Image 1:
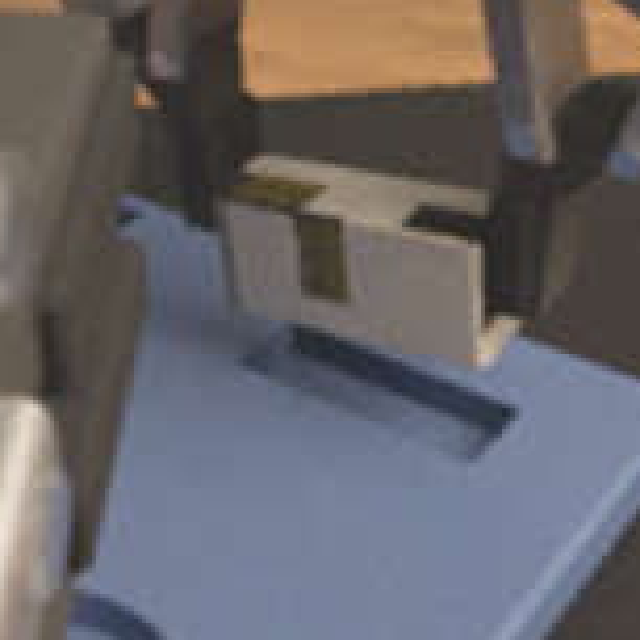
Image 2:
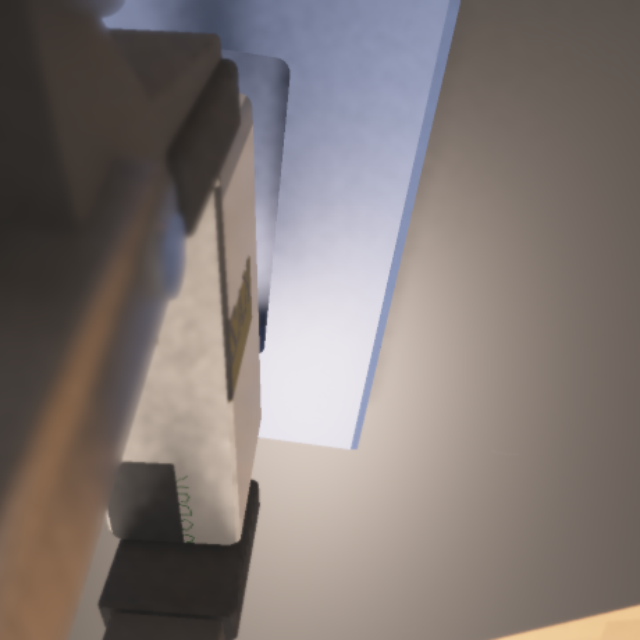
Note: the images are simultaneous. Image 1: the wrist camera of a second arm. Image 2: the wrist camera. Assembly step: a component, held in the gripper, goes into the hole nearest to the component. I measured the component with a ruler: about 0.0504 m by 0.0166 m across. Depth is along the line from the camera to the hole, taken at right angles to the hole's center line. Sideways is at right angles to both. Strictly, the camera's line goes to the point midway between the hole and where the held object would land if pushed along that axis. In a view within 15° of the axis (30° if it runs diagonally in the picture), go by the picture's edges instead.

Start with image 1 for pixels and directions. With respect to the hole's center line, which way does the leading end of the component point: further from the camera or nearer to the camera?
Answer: nearer

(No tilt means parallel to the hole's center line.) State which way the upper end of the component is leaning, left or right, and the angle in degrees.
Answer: Left, 3 degrees

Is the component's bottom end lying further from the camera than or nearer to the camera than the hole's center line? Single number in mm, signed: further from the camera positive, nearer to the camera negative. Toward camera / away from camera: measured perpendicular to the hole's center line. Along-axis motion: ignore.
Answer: -0.1

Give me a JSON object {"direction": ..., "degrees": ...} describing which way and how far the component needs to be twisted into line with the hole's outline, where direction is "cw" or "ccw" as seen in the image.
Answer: {"direction": "cw", "degrees": 6}

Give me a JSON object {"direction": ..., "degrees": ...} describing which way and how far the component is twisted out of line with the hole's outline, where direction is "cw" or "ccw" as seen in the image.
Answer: {"direction": "ccw", "degrees": 6}
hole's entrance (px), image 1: [373, 386]
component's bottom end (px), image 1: [370, 313]
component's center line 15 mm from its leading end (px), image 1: [364, 237]
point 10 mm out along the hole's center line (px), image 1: [372, 340]
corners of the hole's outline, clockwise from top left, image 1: [233, 363], [290, 318], [523, 410], [472, 466]
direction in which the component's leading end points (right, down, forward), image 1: [0.10, 0.90, 0.43]
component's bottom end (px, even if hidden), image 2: [196, 280]
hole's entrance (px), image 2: [219, 222]
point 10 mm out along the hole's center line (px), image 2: [205, 257]
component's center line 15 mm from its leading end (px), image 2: [170, 347]
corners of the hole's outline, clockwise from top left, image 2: [157, 39], [291, 59], [263, 356], [165, 342]
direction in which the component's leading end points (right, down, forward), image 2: [0.04, -0.57, 0.82]
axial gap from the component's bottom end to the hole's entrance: 15.7 mm
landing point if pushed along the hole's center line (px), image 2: [218, 221]
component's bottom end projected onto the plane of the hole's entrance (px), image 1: [373, 386]
